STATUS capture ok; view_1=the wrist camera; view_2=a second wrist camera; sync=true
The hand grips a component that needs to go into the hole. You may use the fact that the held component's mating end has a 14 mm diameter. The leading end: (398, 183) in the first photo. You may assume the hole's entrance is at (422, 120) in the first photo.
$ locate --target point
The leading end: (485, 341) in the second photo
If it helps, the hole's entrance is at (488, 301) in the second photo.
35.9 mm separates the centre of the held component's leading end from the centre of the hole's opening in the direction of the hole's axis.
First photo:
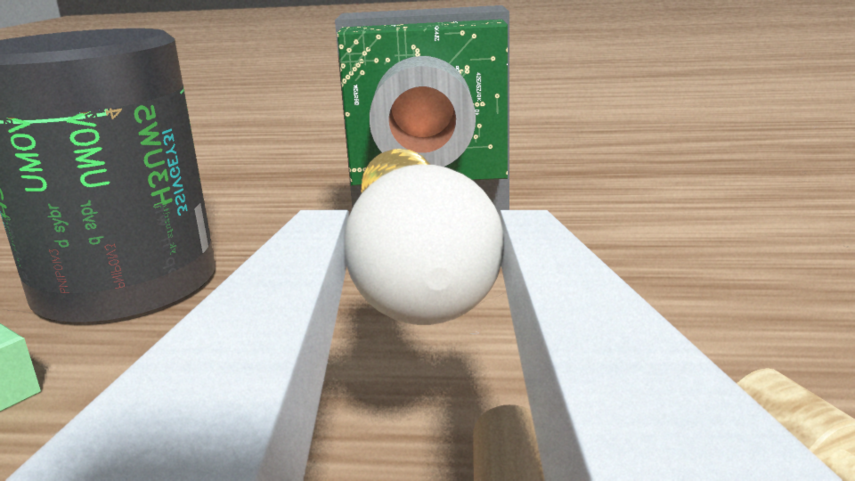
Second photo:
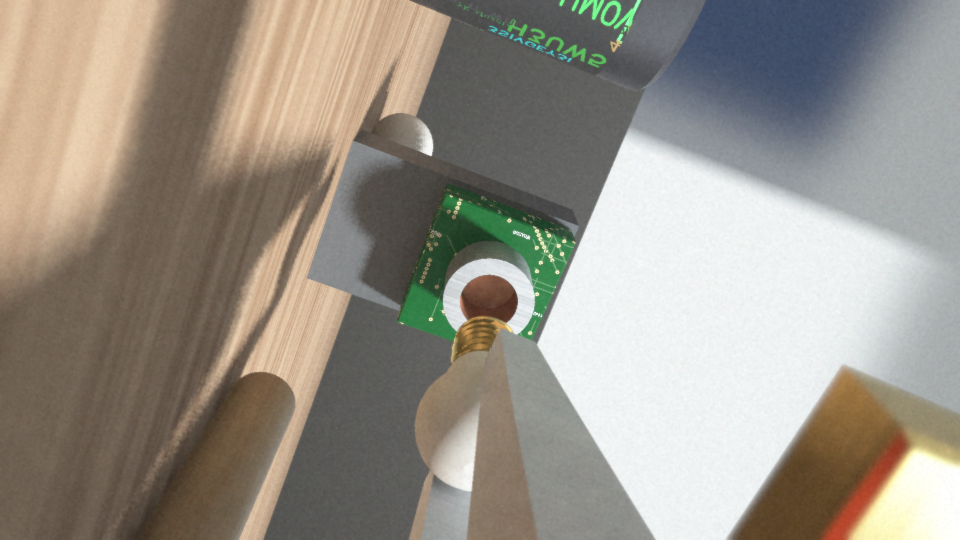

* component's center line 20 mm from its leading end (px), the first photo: (414, 222)
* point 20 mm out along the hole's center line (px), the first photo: (422, 143)
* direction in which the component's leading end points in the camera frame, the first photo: [-0.16, -0.38, 0.91]
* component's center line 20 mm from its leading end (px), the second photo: (480, 397)
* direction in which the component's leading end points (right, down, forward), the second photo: [0.06, -0.48, 0.87]
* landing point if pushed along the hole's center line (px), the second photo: (484, 282)
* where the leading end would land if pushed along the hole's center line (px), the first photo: (403, 134)

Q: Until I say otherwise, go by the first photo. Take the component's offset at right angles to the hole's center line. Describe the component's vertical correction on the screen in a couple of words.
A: Move it up

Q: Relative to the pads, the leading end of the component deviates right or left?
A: left

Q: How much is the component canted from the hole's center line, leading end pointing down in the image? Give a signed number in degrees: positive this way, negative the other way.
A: 0

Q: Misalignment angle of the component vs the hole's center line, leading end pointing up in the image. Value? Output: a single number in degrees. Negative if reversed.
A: 0

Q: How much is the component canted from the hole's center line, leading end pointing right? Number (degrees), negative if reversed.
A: -9

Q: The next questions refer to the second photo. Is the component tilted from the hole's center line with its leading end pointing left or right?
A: right

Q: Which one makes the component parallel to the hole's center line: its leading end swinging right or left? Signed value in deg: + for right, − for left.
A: -4
